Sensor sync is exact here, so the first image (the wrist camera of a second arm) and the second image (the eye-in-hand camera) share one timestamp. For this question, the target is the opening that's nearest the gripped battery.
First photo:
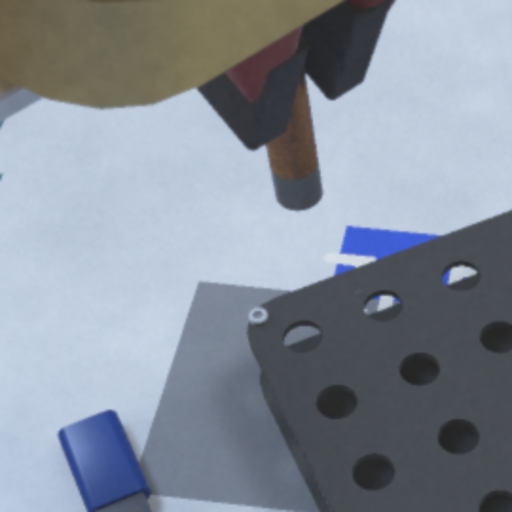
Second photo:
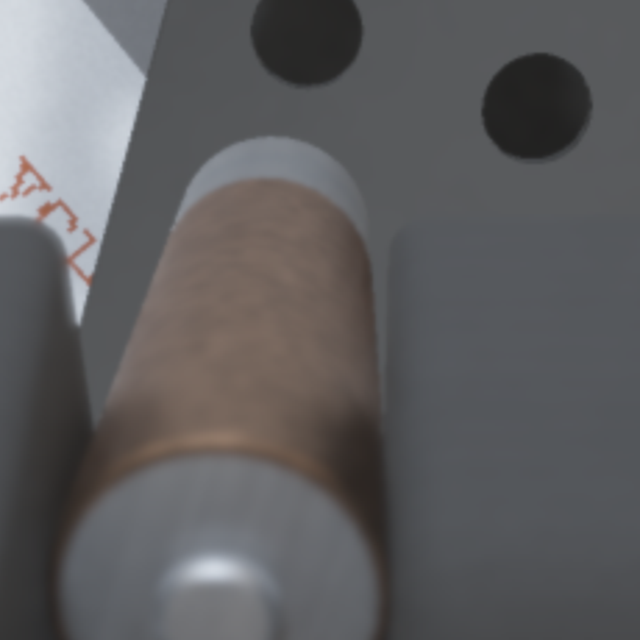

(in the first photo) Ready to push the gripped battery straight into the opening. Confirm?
Yes. It's lined up and straight, so push it straight in.
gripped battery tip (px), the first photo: (299, 194)
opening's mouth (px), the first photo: (337, 401)
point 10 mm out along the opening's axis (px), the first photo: (333, 380)
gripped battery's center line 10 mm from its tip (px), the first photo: (293, 161)
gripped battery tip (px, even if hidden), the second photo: (274, 230)
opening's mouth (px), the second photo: (306, 32)
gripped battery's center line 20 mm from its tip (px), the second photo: (256, 346)
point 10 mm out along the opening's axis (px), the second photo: (304, 47)
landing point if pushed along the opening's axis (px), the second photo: (306, 28)
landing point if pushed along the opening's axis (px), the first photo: (336, 400)
